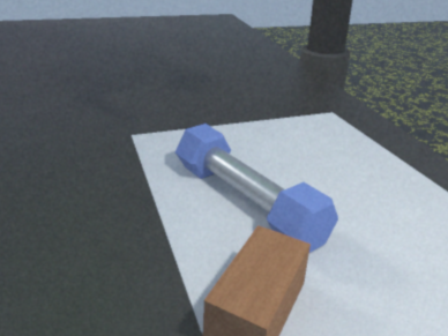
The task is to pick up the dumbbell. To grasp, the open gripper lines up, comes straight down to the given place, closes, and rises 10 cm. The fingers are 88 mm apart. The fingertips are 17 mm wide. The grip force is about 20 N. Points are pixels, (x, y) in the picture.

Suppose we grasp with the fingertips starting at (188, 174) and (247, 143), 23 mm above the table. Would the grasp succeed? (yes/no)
no
